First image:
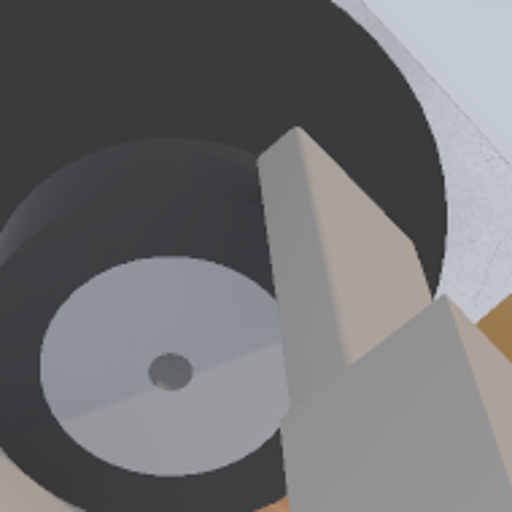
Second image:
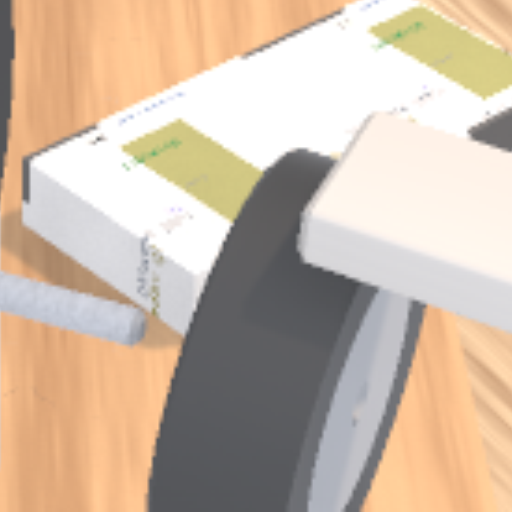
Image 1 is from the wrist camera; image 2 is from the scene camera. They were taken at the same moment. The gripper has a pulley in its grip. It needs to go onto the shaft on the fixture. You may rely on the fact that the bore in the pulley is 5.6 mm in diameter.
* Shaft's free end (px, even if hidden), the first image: (171, 303)
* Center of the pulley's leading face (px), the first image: (171, 307)
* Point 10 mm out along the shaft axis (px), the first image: (175, 335)
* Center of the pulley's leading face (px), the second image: (230, 356)
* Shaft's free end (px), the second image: (142, 329)
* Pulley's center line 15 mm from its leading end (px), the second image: (351, 400)
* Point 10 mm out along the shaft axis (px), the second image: (221, 351)
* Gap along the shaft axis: 12.8 mm
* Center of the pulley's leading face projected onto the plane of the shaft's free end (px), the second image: (128, 328)
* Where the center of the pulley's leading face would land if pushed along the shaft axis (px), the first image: (165, 267)
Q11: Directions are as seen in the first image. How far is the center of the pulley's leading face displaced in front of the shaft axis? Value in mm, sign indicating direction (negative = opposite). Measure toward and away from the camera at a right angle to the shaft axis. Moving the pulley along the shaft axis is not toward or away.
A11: 5.9
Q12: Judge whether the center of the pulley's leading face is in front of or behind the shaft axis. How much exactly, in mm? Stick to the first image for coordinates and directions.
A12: In front, 5.9 mm
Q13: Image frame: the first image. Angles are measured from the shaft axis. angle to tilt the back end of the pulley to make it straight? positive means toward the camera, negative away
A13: +3°
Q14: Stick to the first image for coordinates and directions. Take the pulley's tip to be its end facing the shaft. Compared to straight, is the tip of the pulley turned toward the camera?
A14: Yes
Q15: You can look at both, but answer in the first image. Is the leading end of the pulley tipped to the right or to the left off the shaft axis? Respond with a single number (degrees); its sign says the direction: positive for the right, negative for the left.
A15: 4
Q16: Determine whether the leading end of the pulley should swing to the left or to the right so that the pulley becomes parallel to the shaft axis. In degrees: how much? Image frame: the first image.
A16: Left, 4 degrees
